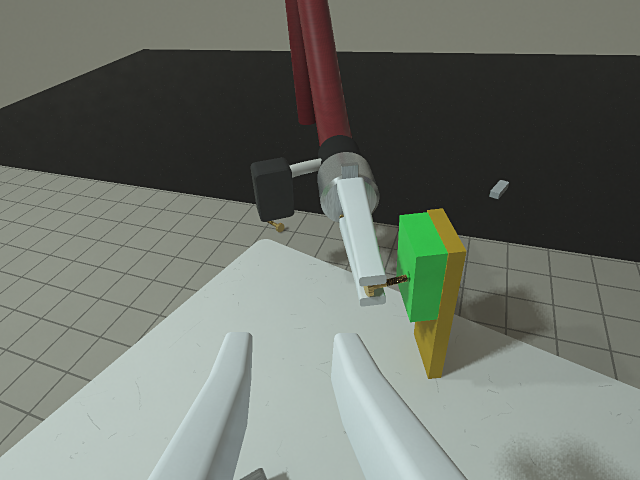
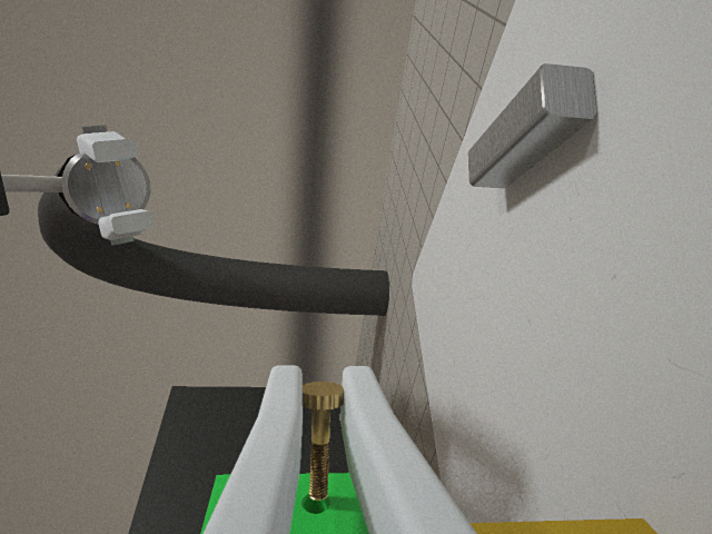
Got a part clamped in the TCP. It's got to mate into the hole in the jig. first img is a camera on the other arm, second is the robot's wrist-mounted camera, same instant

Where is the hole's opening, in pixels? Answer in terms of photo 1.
(408, 276)

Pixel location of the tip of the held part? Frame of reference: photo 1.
(406, 278)

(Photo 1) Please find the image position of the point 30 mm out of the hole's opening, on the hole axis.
(372, 280)

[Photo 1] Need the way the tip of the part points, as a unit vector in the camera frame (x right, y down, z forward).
[0.96, -0.21, 0.15]

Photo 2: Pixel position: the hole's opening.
(315, 502)

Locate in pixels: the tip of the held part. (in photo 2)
(318, 495)

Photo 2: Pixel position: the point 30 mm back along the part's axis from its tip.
(321, 403)

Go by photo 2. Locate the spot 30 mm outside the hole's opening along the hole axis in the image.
(320, 419)

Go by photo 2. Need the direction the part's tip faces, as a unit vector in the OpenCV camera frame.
[-0.04, 1.00, 0.04]

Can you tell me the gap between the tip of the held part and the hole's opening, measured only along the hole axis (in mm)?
2 mm

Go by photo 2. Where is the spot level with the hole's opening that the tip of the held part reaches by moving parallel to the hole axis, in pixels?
(318, 501)

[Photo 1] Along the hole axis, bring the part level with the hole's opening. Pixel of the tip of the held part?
(409, 277)

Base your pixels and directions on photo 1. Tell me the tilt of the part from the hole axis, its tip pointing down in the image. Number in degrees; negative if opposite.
-7.0

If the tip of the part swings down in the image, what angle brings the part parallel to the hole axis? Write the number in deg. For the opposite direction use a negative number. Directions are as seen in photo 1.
7.0

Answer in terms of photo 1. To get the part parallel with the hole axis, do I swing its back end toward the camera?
No

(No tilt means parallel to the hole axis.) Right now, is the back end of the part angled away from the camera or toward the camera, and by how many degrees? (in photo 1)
Toward the camera, 7.7 degrees

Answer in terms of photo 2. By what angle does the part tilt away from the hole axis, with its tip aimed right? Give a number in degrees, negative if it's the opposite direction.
1.4
